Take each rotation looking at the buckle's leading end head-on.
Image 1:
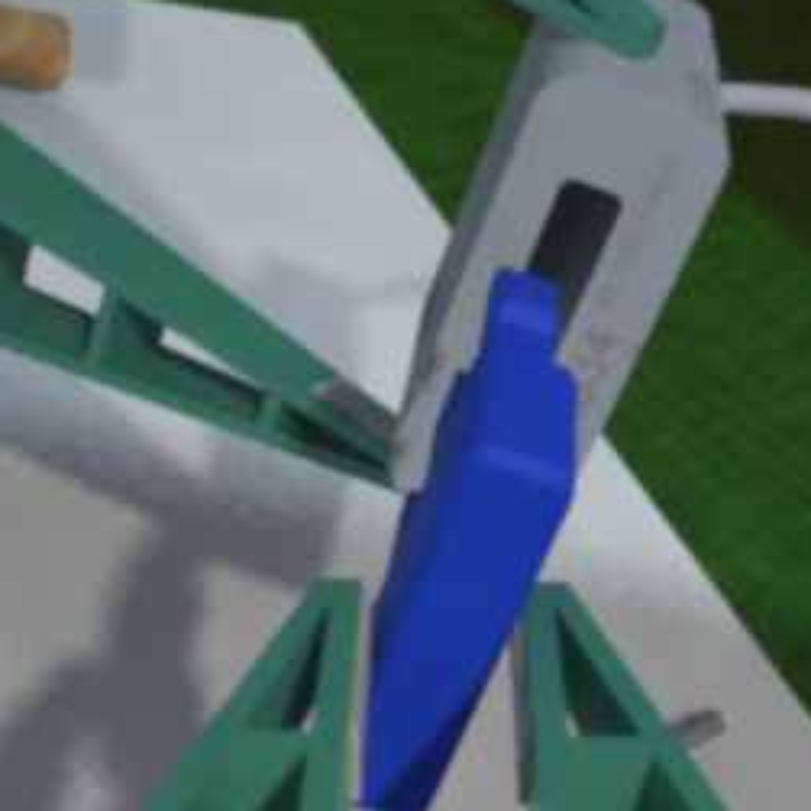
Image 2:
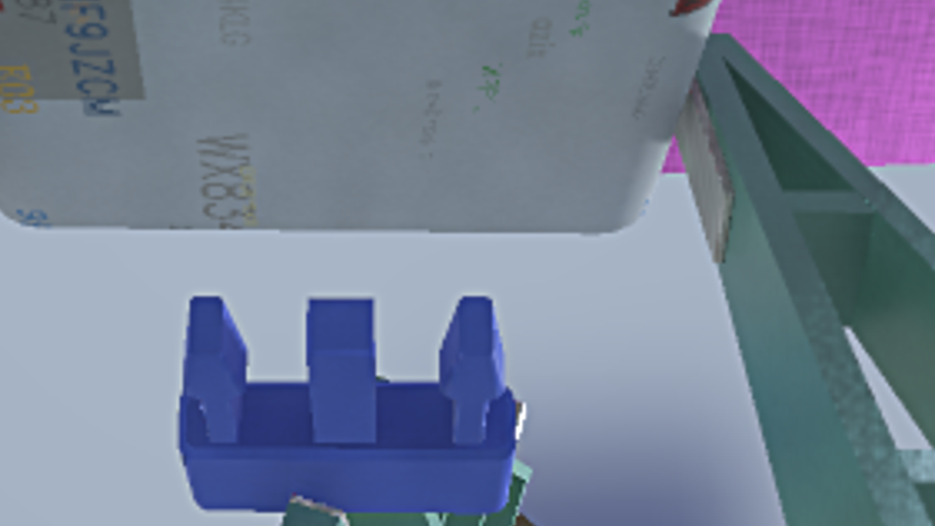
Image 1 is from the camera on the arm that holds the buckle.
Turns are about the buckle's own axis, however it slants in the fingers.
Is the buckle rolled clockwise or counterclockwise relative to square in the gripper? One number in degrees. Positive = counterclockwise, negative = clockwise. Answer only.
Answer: 19
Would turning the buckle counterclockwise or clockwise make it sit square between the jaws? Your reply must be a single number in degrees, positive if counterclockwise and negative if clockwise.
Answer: -19
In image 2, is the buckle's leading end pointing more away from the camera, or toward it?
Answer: Toward
